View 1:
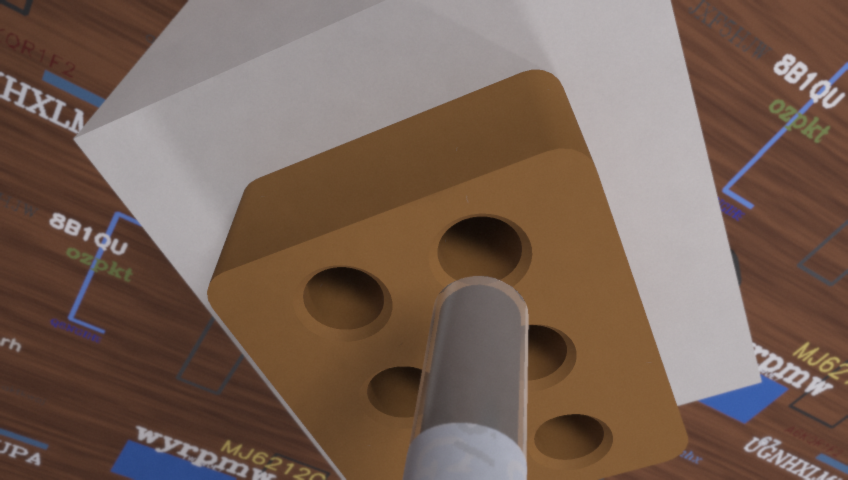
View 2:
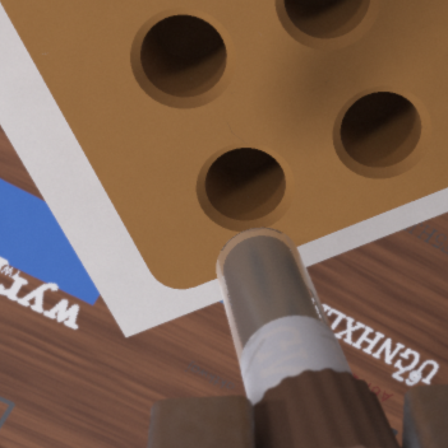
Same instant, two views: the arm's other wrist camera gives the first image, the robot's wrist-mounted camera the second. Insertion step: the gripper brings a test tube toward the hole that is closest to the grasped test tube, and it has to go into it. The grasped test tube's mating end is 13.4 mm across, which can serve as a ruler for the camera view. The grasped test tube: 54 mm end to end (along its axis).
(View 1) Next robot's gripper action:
Swing the test tube's tail end 8 degrees right, pivoting on its tip. Shift the test tube 0.8 mm right and 4.5 mm farther from the camera. Then push it straight in.
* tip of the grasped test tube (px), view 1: (480, 309)
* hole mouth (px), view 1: (480, 257)
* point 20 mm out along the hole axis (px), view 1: (490, 339)
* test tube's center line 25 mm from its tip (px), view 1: (467, 451)
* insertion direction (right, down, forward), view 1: [-0.01, -0.57, 0.82]
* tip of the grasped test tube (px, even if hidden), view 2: (257, 262)
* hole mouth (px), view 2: (245, 188)
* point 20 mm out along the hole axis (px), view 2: (248, 242)
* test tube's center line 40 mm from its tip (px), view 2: (312, 422)
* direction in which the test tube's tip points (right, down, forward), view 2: [-0.20, -0.40, 0.90]
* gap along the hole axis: 18.5 mm
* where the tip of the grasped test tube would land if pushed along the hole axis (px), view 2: (253, 210)
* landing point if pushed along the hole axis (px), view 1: (472, 235)
